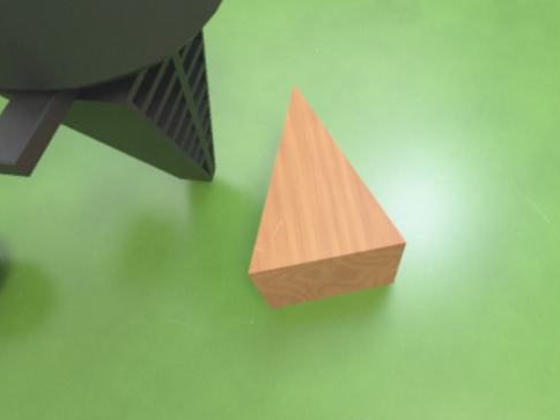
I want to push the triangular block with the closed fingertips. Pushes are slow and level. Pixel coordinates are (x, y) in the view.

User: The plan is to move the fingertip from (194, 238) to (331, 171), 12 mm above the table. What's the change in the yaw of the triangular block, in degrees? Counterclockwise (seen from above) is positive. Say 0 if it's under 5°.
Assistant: -29

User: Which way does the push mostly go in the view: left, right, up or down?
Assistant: right
